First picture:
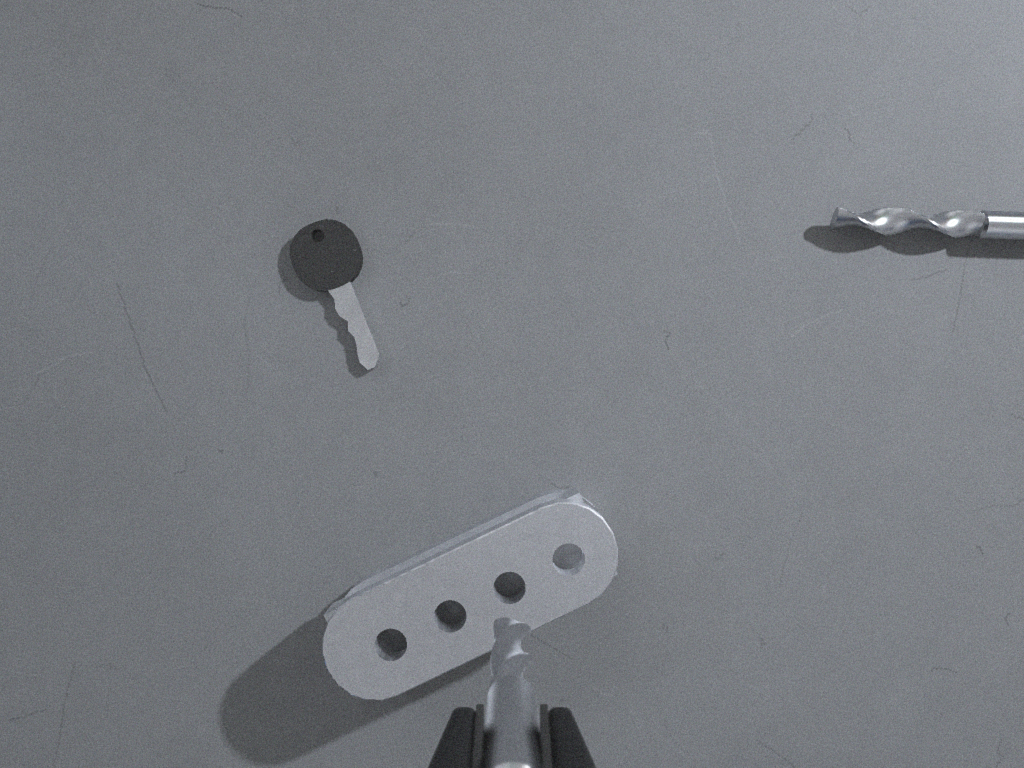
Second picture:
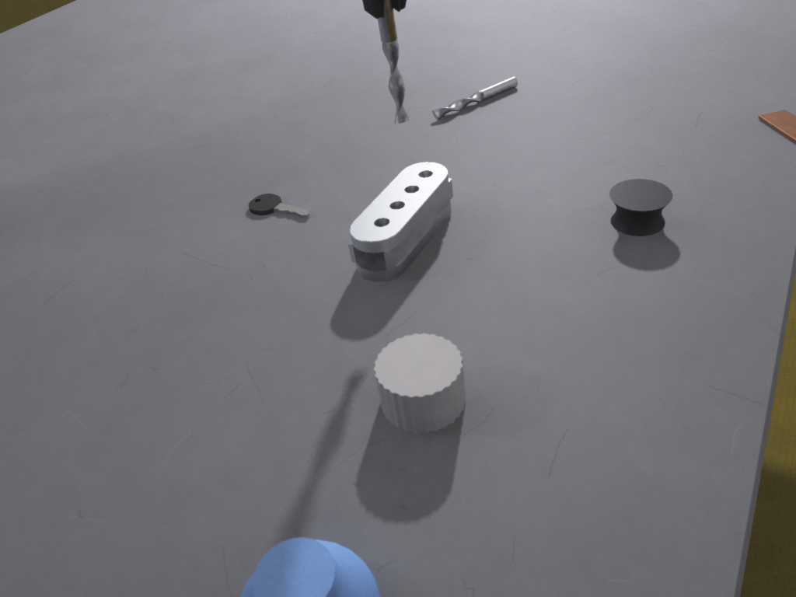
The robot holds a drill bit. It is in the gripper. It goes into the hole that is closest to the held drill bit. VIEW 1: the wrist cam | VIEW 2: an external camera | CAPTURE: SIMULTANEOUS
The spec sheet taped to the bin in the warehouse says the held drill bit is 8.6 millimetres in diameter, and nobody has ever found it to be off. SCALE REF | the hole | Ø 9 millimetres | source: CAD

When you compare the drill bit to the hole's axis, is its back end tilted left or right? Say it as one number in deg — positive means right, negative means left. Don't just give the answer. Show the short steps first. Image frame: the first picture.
Leading end at (512, 627)
50 mm back along its center line: (512, 709)
If it were straight, that would be at (516, 715)
The difference has a component of 4.6 px left
At about 5.98 px/mm, that's 4.6 / 5.98 = 0.8 mm
Its back end leans asin(0.8 / 50) = 1° that way, so its leading end points right
=> -1

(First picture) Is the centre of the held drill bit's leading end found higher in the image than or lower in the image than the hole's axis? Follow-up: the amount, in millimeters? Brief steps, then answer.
Leading end at (512, 627), hole at (509, 587)
Gap along the axis ≈ 42.8 mm
Pushed straight in, it lands at (509, 582)
Its miss has a component of 5.4 px up in the image
Scale that way ≈ 3.6 px/mm
Offset = 5.4 / 3.6 = 1.5 mm
=> 1.5 mm higher

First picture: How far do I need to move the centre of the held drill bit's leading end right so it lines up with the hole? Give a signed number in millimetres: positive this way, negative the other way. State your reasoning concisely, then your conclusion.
Leading end at (512, 627), hole at (509, 587)
Gap along the axis ≈ 42.8 mm
Pushed straight in, it lands at (509, 582)
Its miss has a component of 0.1 px right
Scale that way ≈ 3.61 px/mm
Offset = 0.1 / 3.61 = 0.0 mm
=> 0.0

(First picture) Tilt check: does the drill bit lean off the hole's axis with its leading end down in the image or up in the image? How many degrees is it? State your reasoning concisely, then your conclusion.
Leading end at (512, 627)
50 mm back along its center line: (512, 709)
If it were straight, that would be at (516, 715)
The difference has a component of 5.6 px up in the image
At about 5.97 px/mm, that's 5.6 / 5.97 = 0.9 mm
Its back end leans asin(0.9 / 50) = 1° that way, so its leading end points down in the image
=> 1° down

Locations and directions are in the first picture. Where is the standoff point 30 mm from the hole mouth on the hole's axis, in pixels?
(511, 618)

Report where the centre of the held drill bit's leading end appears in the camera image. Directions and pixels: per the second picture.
(401, 121)

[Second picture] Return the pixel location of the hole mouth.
(411, 189)

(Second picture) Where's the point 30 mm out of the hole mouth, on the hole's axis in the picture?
(406, 143)

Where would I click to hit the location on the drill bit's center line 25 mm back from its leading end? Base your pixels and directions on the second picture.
(395, 77)

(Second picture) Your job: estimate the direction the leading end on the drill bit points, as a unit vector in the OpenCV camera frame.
[0.15, 0.77, 0.62]

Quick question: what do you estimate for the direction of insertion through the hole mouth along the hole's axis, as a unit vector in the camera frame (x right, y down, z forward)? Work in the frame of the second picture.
[0.12, 0.77, 0.63]

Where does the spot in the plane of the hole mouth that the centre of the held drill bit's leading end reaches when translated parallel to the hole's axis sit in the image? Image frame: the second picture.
(410, 188)

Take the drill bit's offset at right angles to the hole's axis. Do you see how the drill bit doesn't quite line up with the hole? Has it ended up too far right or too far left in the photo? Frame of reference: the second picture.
It's ended up too far left.

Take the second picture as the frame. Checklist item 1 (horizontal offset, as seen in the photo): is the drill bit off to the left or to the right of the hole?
Left
